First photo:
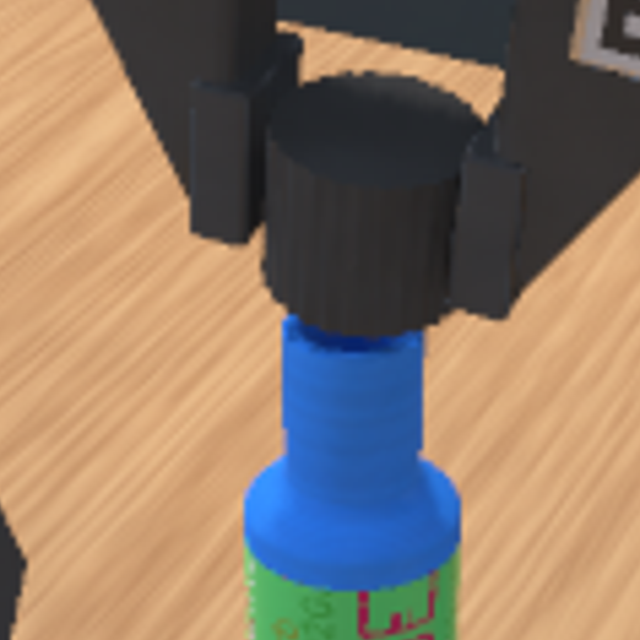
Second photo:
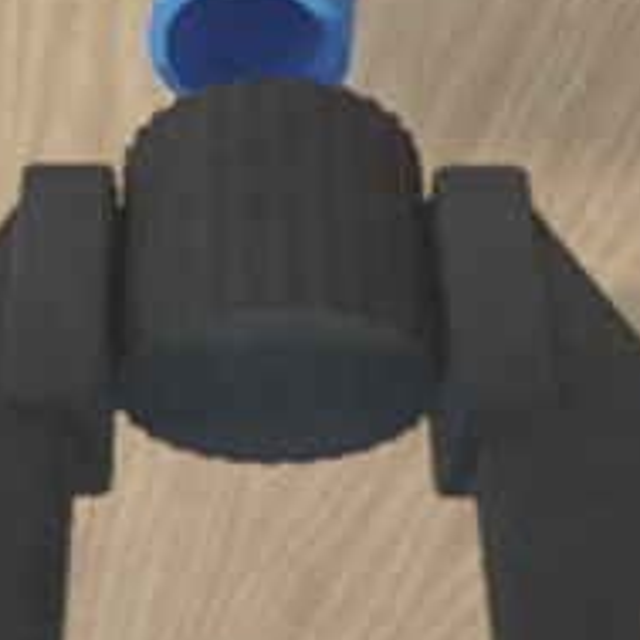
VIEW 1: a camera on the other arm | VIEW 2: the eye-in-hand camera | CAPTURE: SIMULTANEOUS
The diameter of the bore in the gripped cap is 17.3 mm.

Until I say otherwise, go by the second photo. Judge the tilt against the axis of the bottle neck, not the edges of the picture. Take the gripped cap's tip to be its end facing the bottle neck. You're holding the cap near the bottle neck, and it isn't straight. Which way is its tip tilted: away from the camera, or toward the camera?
toward
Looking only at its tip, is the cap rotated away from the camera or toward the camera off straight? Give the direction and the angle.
Toward the camera, 9°
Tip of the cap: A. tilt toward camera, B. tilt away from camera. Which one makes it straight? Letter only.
B
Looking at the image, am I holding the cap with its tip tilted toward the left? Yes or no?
Yes
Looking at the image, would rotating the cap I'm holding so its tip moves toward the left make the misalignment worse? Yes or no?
Yes
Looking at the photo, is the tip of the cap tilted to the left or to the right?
To the left.
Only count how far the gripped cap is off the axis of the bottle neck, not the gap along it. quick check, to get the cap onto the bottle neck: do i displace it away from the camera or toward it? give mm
toward the camera, 3.9 mm
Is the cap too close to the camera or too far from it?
Too far
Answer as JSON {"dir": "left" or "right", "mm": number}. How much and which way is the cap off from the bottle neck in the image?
{"dir": "right", "mm": 3.1}
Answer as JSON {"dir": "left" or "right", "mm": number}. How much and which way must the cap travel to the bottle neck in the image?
{"dir": "left", "mm": 3.1}
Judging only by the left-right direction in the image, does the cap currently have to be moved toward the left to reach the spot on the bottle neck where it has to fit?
Yes
